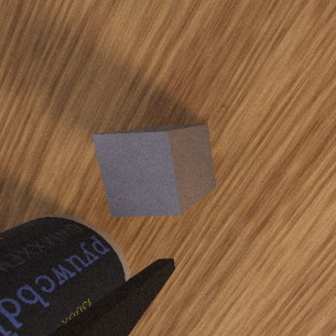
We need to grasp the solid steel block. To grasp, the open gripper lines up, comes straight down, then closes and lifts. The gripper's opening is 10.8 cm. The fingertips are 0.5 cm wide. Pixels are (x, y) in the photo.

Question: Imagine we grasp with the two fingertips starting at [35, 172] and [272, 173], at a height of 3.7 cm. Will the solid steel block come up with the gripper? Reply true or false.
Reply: true
